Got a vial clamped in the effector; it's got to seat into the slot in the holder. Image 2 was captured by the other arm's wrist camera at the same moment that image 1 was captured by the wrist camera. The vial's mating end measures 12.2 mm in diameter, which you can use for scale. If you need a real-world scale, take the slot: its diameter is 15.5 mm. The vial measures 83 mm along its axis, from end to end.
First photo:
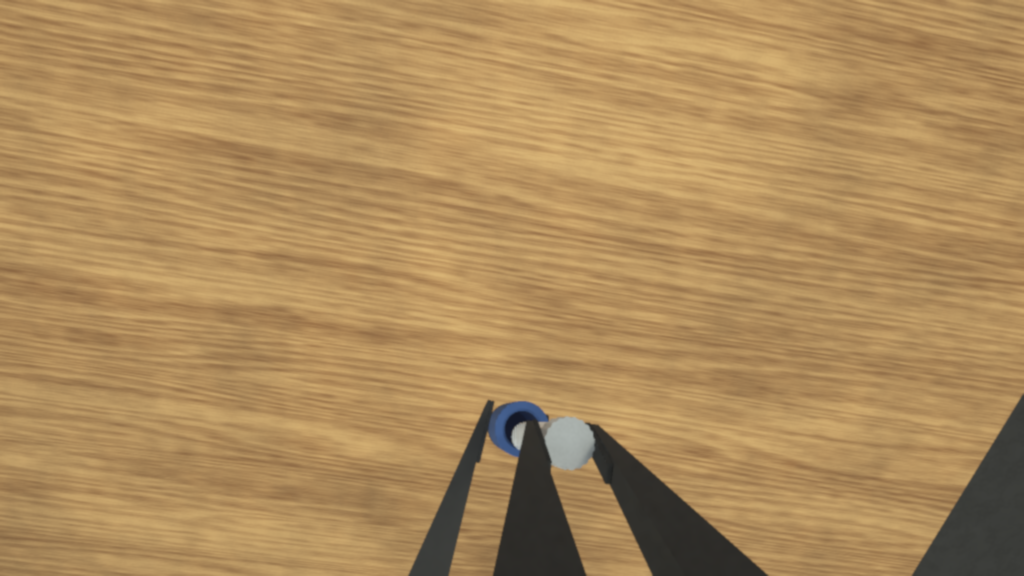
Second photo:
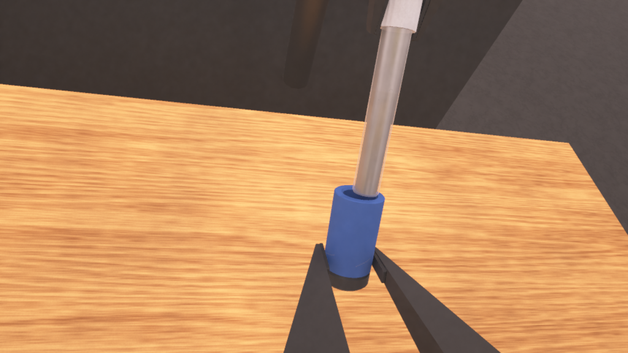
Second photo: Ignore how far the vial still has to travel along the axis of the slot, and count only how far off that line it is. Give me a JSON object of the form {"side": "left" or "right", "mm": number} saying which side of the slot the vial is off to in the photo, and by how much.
{"side": "right", "mm": 2.5}

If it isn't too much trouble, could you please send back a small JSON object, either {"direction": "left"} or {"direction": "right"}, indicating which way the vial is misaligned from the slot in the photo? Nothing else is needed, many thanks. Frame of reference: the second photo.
{"direction": "right"}

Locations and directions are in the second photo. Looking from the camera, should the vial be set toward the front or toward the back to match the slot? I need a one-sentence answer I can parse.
It should be set toward the back.

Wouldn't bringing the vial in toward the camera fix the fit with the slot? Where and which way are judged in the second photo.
No
